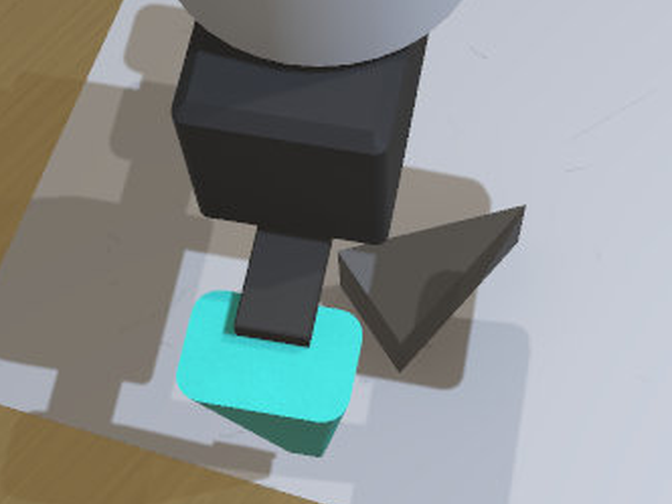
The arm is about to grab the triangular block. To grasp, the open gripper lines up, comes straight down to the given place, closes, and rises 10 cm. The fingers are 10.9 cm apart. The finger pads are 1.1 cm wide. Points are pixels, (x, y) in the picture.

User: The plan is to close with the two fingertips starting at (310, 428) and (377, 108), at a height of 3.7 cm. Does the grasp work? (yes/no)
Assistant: no
